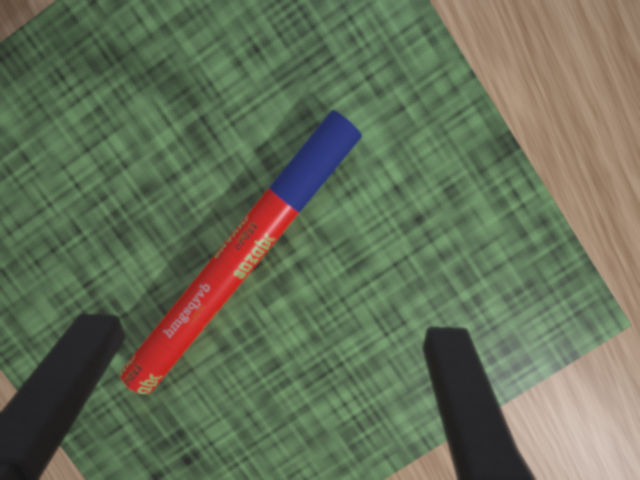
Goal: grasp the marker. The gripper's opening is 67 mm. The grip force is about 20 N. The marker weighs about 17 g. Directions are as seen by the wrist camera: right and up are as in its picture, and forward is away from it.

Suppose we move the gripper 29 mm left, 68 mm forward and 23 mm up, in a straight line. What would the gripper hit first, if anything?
Nothing
